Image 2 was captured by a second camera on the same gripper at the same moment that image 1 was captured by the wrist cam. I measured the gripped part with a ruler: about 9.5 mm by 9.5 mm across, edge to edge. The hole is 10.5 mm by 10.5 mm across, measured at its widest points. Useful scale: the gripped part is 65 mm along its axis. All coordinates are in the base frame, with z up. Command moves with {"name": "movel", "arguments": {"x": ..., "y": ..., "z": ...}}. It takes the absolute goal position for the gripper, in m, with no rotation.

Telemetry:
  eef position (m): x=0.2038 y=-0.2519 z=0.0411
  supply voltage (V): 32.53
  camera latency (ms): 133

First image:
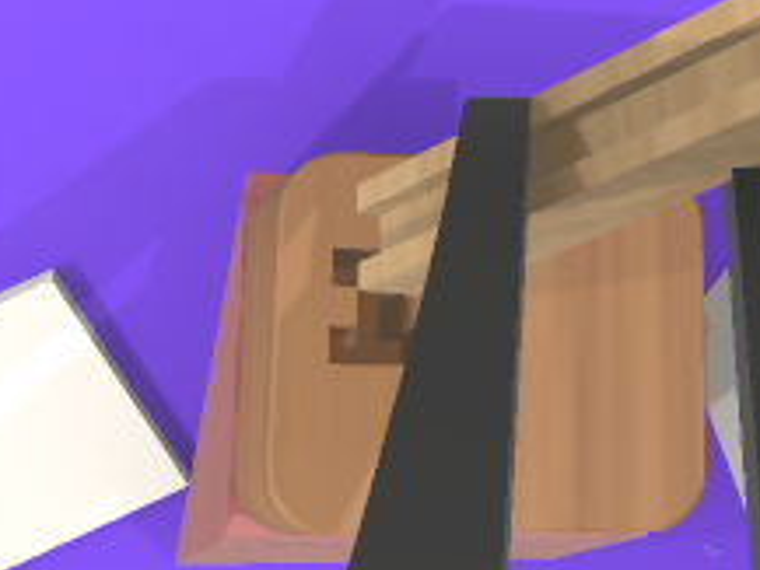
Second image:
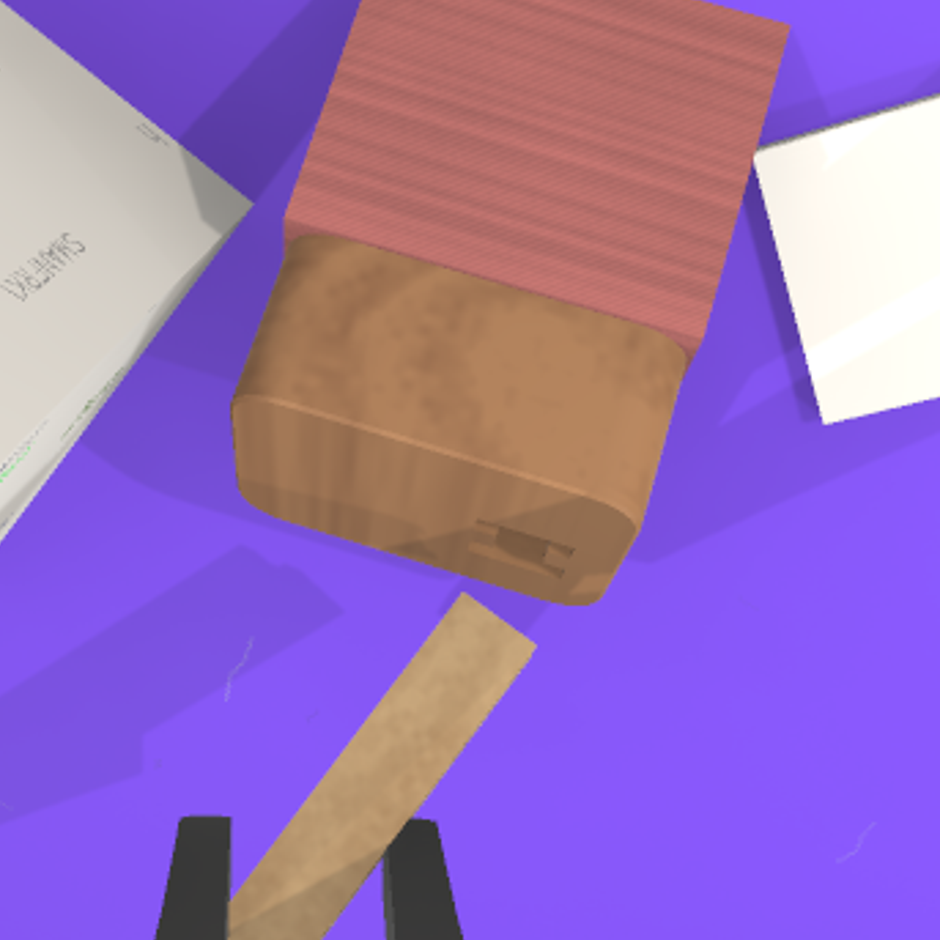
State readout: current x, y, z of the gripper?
x=0.2038 y=-0.2519 z=0.0411
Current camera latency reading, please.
133 ms
